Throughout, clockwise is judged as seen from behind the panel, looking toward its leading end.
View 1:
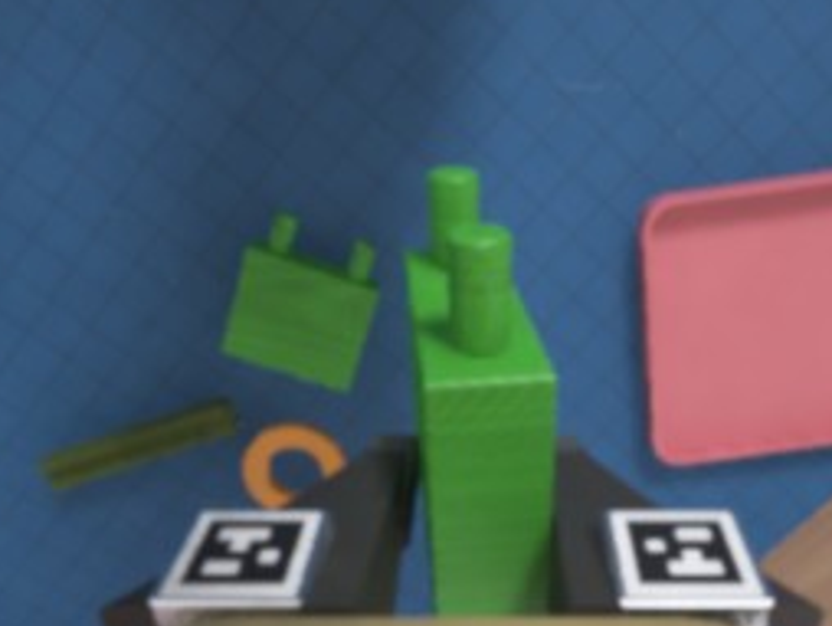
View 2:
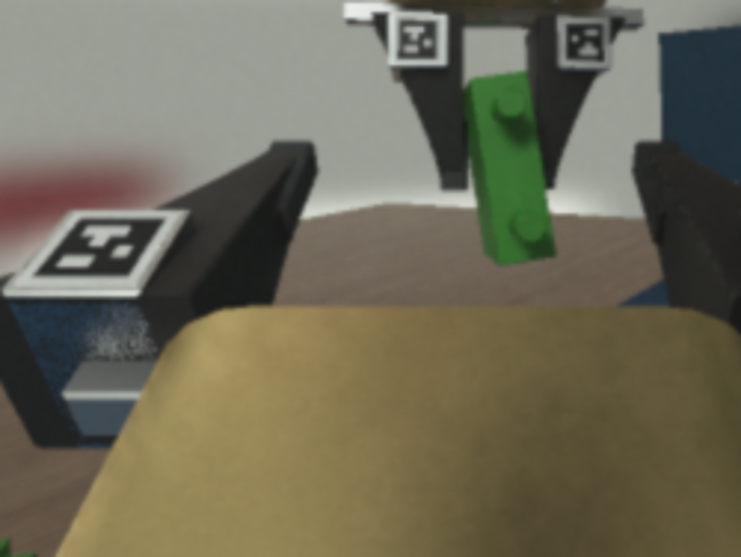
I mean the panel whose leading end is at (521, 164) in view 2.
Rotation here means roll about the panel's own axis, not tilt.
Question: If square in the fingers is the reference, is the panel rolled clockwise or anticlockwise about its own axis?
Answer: clockwise
